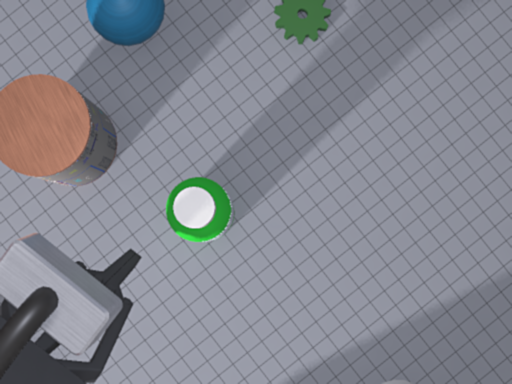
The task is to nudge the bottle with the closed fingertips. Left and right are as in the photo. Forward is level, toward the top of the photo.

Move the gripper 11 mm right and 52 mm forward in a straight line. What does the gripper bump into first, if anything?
Nothing
